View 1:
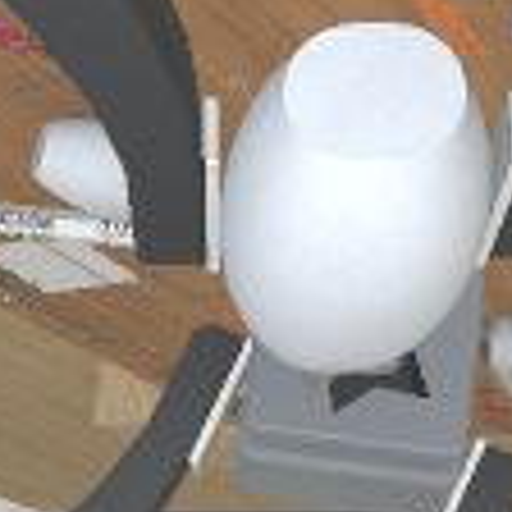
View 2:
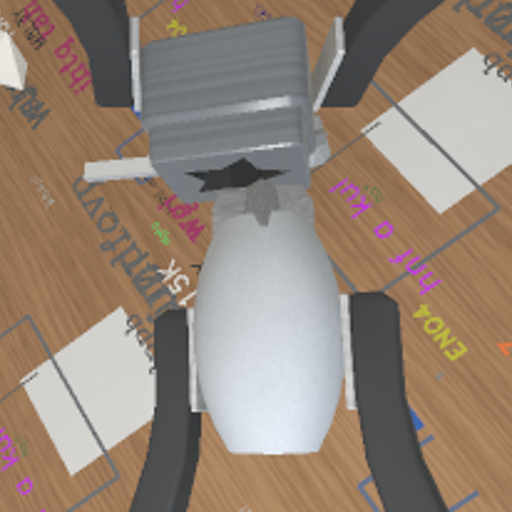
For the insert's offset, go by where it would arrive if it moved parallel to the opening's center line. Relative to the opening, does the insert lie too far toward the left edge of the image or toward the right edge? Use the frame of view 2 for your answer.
It lies too far toward the right edge.

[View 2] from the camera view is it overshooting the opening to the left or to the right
to the right

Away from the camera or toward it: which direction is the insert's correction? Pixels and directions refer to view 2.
Away from the camera.

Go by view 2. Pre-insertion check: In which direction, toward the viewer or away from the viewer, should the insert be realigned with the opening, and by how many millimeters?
Away from the viewer, 3.2 mm

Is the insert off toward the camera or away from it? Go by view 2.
toward
